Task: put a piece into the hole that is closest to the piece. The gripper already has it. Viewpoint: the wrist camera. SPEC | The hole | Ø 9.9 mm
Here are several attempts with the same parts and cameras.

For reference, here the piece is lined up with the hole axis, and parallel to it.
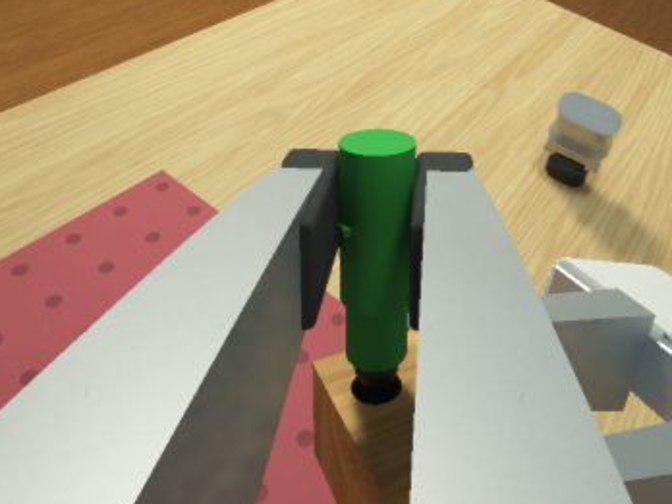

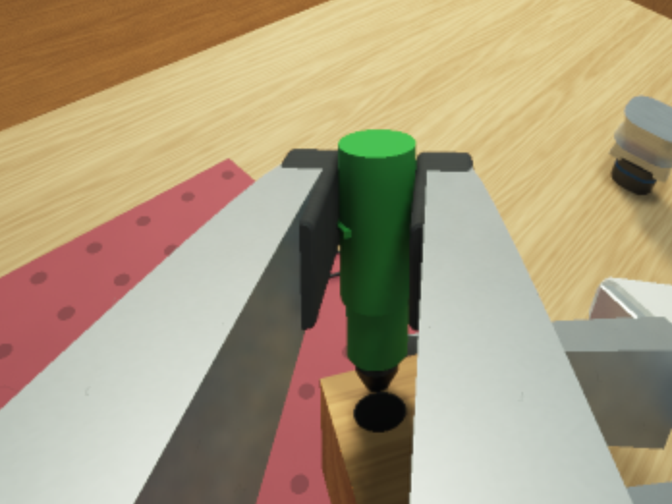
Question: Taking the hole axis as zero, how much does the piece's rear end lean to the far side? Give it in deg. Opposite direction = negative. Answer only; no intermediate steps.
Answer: 0
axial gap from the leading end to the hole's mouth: 2 mm

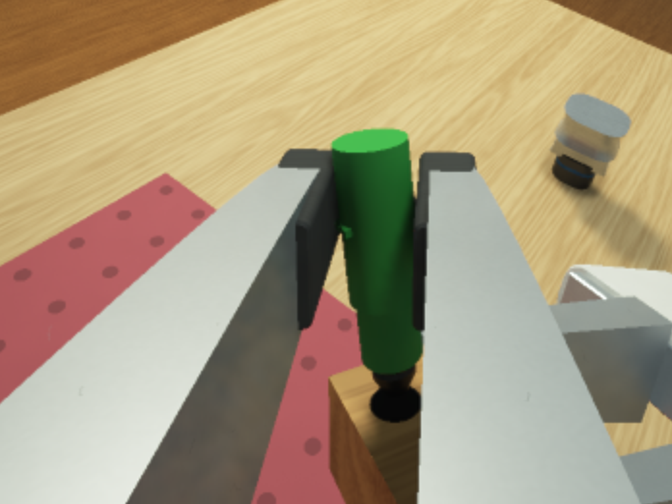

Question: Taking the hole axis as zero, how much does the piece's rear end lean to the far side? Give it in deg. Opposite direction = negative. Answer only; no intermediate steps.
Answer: 3
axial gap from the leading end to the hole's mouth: 0 mm

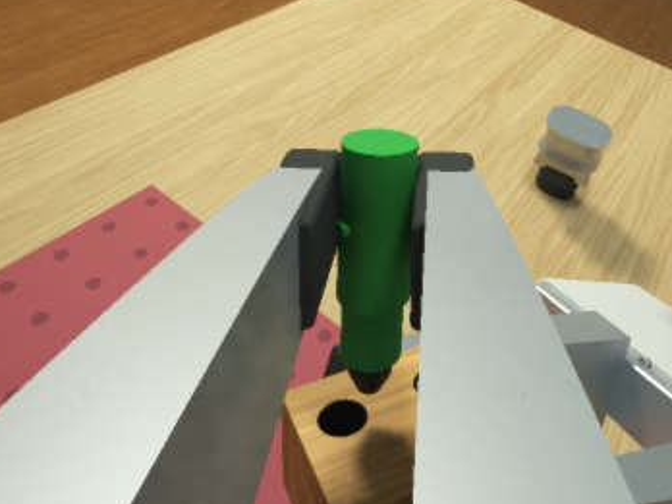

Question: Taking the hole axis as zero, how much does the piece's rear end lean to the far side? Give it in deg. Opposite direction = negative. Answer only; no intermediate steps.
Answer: 0
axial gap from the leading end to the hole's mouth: 8 mm
